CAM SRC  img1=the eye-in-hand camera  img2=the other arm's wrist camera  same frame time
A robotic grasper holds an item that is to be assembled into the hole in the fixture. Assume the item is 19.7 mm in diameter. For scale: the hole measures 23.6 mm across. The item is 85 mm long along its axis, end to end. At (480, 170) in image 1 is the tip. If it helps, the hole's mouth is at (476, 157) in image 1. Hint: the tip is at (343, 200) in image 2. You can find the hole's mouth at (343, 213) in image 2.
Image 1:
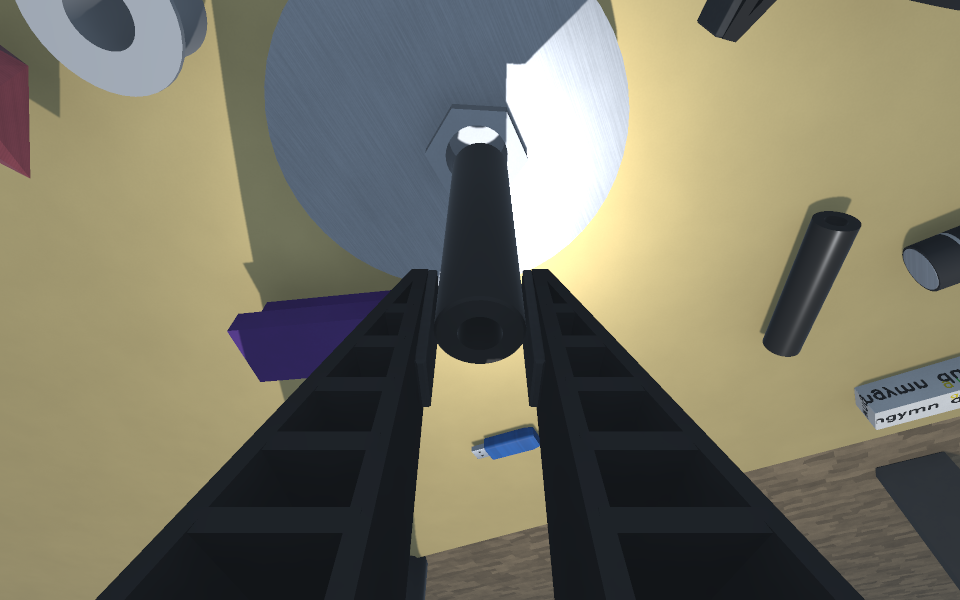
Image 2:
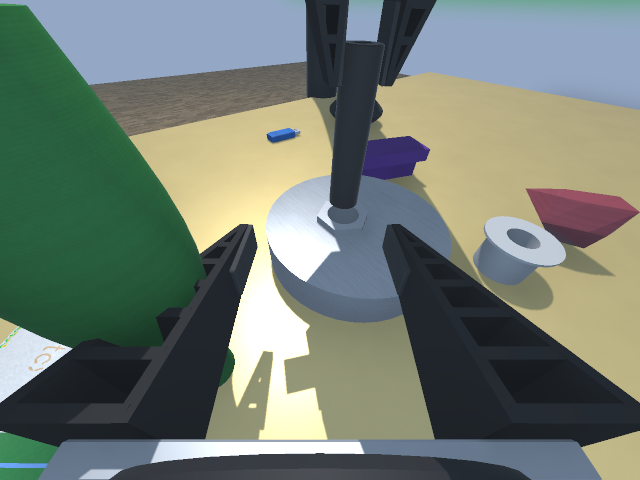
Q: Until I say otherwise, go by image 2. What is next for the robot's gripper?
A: It's lined up and straight, so slide it straight in.
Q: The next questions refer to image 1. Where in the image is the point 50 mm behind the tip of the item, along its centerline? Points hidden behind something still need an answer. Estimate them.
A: (480, 244)
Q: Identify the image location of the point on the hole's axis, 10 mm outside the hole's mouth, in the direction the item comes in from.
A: (476, 167)
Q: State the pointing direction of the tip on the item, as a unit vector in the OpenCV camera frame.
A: [0.00, -0.63, 0.78]
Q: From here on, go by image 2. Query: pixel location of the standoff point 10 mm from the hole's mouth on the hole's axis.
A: (344, 202)
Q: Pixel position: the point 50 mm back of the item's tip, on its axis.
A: (352, 126)
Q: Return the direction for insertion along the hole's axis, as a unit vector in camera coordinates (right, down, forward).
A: [-0.03, 0.70, 0.71]
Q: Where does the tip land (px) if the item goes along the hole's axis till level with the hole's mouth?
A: (341, 213)
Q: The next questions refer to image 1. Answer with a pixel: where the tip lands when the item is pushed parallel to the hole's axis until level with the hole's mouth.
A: (480, 157)
